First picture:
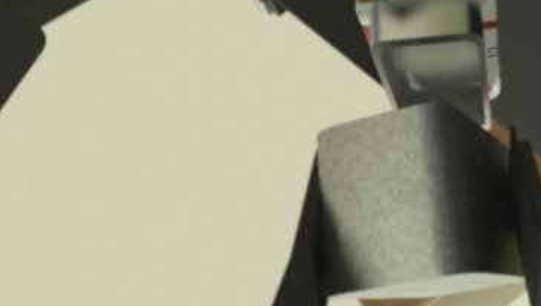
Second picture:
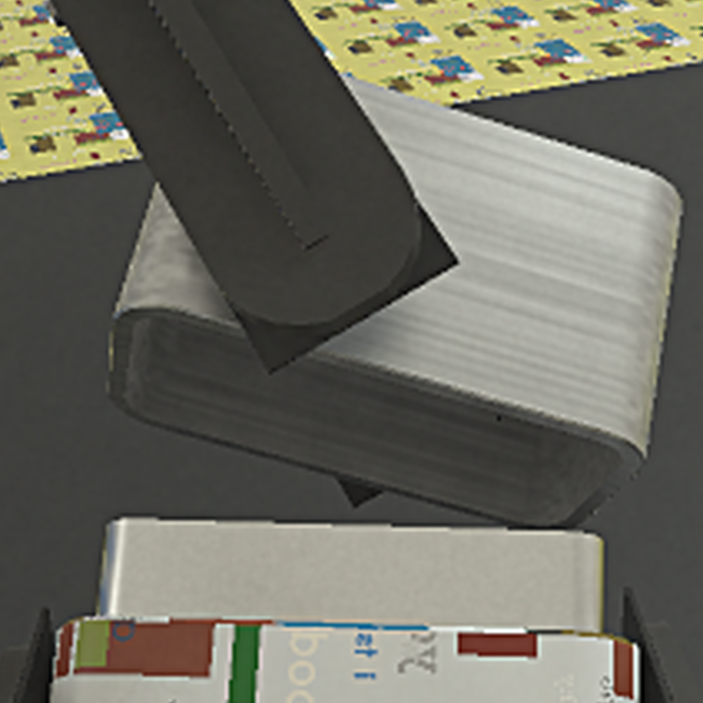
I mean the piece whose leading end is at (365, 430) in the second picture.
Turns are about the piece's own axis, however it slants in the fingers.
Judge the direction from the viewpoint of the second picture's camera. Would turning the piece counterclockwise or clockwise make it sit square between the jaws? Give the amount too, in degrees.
Counterclockwise, 22°
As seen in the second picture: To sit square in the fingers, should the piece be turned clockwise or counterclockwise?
Counterclockwise
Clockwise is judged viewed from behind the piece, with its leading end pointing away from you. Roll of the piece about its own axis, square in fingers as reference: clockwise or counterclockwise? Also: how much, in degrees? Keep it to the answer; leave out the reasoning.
Counterclockwise, 22°
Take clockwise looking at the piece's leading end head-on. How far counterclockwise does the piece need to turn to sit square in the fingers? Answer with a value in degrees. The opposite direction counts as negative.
22
